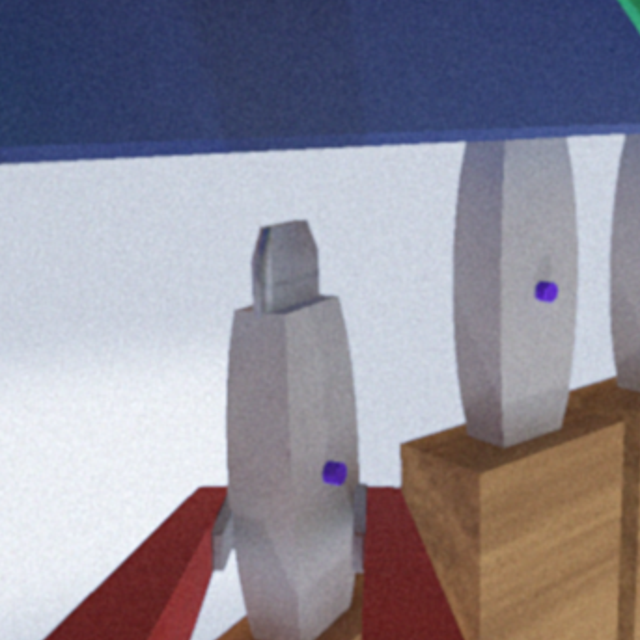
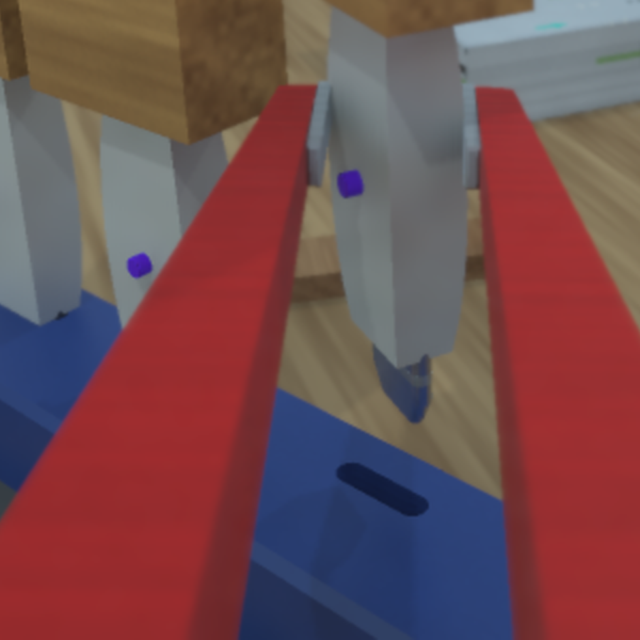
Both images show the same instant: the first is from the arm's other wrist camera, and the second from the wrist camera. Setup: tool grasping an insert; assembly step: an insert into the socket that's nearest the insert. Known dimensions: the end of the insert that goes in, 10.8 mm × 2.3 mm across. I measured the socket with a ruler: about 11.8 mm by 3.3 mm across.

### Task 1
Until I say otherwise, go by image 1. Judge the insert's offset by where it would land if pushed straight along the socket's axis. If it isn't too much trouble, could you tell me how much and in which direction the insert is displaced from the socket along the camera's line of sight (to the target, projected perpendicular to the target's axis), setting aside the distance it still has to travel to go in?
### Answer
3.6 mm away from the camera
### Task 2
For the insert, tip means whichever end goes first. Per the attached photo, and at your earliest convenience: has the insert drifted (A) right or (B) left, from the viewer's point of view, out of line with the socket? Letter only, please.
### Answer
B
